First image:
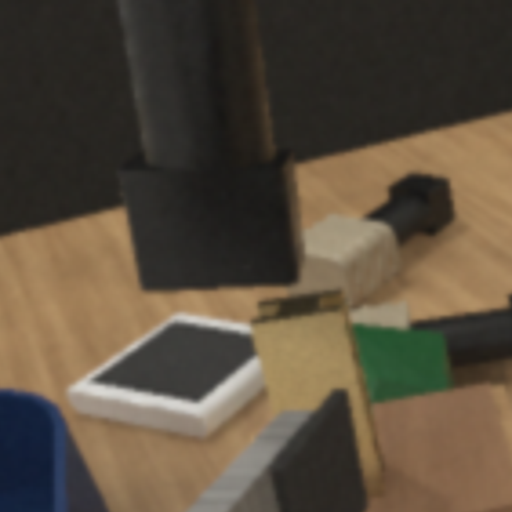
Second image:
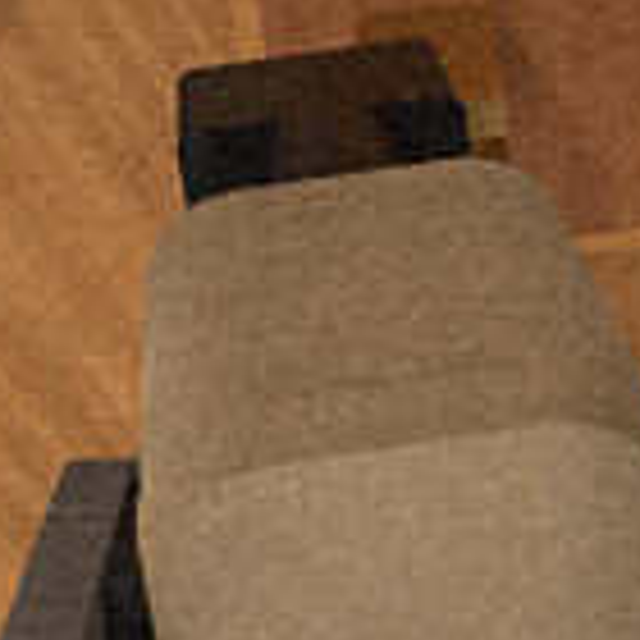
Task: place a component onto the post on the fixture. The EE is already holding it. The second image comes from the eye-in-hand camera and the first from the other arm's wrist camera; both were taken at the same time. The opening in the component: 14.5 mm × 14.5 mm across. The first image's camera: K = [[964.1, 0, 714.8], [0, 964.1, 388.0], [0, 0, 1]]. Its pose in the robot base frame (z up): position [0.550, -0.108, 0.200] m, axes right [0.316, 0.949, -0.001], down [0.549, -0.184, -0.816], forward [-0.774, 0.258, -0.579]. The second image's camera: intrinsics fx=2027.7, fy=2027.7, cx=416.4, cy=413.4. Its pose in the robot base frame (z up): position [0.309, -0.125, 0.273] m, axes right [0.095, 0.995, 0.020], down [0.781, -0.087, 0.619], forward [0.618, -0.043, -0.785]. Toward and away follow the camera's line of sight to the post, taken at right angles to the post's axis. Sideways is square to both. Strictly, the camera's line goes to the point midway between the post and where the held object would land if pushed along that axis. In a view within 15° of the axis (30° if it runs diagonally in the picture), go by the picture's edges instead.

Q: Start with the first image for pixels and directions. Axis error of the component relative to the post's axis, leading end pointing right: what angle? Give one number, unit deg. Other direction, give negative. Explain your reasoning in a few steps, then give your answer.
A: Leading end at (229,271)
30 mm back along its center line: (199,73)
If it were straight, that would be at (174,73)
The difference has a component of 25.0 px right
At about 7.56 px/mm, that's 25.0 / 7.56 = 3.3 mm
Its tail end leans asin(3.3 / 30) = 6° that way, so its leading end points left
Answer: -6
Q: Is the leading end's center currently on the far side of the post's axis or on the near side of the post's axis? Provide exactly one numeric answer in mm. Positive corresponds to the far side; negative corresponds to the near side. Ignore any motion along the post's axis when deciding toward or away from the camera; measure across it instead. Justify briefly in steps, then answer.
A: The first image: leading end at (229,271), post at (298,305)
The second image: leading end at (322,177), post at (434,177)
Let g be the gap along the axis, d the offset away from the first image's camera, and s the offset to the right in the first image
s ≈ -8.6 mm
In the first image it looks 7.2 mm out along the axis: 0.97 g + 0.26 d + 0.01 s = 7.2
In the second image it looks -0.2 mm out along the axis: 0.32 g - 0.92 d - 0.22 s = -0.2
Solving: g = 6.3 mm, d = 4.5 mm
Answer: 4.5
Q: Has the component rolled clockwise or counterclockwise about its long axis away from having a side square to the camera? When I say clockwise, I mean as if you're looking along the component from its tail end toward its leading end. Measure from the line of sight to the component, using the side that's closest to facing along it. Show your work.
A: Across its leading end, its midline runs from (152,275) to (303,268)
Square to the camera, that would run from (151,277) to (302,266)
So it's rolled about 8° clockwise
Answer: Clockwise
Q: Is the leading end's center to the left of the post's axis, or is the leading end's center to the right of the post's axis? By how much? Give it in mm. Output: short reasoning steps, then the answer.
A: Leading end at (229,271), post at (298,305)
Gap along the axis ≈ 6.3 mm
Pushed straight on, it lands at (239,309)
Its miss has a component of 58.2 px left
Scale that way ≈ 6.78 px/mm
Offset = 58.2 / 6.78 = 8.6 mm
Answer: Left, 8.6 mm
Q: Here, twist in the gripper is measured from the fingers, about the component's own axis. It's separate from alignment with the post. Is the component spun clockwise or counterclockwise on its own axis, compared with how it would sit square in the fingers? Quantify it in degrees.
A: Counterclockwise, 7°
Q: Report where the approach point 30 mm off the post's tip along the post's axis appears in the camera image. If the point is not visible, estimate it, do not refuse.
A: (250,113)
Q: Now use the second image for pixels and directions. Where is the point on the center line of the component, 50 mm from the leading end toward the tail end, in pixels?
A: (378,431)
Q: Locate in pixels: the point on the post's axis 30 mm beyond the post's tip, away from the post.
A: (437,309)
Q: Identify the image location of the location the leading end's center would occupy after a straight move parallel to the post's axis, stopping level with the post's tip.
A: (325,153)
